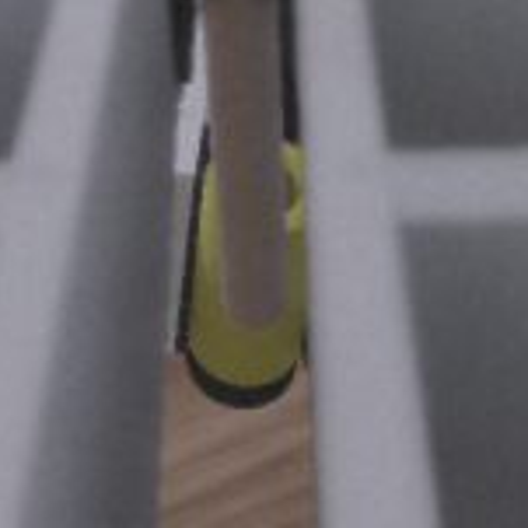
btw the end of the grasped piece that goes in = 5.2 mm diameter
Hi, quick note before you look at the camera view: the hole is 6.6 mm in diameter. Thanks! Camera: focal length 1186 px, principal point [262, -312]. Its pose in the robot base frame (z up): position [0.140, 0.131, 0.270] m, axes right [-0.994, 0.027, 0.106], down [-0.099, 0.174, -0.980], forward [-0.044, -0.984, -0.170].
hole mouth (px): [265, 183]
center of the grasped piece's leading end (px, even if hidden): [255, 302]
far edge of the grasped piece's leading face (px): [258, 280]
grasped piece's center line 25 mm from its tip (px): [243, 80]
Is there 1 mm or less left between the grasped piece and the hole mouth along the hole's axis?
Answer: yes
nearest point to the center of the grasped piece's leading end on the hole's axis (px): [265, 179]
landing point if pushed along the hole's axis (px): [255, 307]
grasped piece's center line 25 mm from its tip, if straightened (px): [290, 54]
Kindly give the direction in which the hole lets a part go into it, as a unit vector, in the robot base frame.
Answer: [-0.01, -0.23, -0.97]
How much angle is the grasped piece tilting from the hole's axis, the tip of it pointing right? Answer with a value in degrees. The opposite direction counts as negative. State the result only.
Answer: 7
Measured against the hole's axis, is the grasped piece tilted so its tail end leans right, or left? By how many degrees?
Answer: left, 7°
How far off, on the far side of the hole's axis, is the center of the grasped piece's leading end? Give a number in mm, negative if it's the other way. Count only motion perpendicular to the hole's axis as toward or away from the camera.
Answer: -12.8
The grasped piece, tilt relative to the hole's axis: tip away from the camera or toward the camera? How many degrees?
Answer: away, 7°
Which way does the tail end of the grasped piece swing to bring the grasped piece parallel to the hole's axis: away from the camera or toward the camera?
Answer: away
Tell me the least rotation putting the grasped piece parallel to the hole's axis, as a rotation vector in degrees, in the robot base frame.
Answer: [6, -7, 2]
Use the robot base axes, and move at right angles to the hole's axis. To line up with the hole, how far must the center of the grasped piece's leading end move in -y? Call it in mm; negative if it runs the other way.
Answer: 12.4
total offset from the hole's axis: 12.8 mm
